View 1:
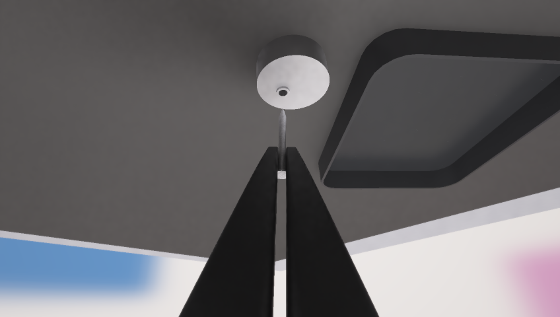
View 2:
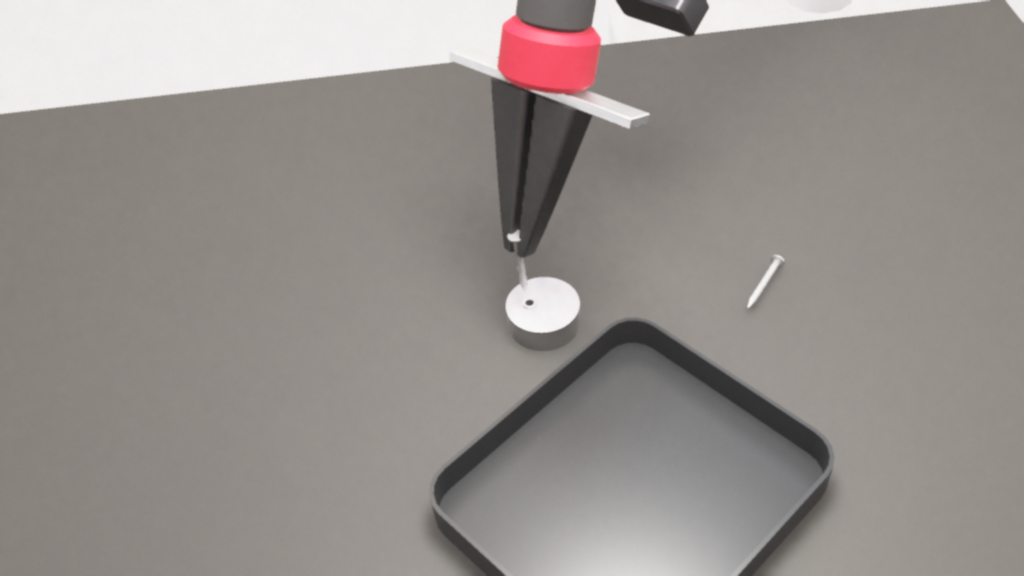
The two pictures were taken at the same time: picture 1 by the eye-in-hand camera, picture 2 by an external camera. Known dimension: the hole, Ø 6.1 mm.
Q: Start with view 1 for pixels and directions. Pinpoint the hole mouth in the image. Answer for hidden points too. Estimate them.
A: (283, 93)
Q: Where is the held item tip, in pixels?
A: (282, 108)
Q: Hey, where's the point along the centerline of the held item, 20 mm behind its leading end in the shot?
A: (282, 133)
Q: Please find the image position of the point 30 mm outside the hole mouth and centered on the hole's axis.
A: (285, 128)
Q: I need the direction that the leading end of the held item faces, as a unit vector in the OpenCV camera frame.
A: [0.02, -0.86, 0.51]
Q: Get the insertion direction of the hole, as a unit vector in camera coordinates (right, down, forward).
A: [-0.05, -0.86, 0.52]
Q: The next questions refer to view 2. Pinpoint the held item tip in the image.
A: (525, 291)
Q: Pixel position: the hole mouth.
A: (529, 302)
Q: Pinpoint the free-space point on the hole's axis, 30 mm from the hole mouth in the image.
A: (526, 271)
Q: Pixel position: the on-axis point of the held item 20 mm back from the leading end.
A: (521, 269)
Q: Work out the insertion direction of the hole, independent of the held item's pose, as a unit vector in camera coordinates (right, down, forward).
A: [0.07, 0.68, 0.73]
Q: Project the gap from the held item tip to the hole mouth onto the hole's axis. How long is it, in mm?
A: 12.2 mm
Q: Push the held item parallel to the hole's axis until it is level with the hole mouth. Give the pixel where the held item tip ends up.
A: (526, 304)
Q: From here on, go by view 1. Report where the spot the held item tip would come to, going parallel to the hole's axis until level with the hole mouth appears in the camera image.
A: (281, 95)
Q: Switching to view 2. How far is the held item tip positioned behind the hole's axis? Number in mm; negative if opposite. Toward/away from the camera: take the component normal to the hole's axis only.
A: -1.1
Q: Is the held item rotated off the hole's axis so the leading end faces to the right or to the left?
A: Right
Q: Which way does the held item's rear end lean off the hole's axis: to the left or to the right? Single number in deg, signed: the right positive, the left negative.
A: -3
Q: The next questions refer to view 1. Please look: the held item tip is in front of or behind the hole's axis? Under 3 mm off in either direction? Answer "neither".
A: neither
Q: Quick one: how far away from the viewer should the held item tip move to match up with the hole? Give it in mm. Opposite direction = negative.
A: -2.2
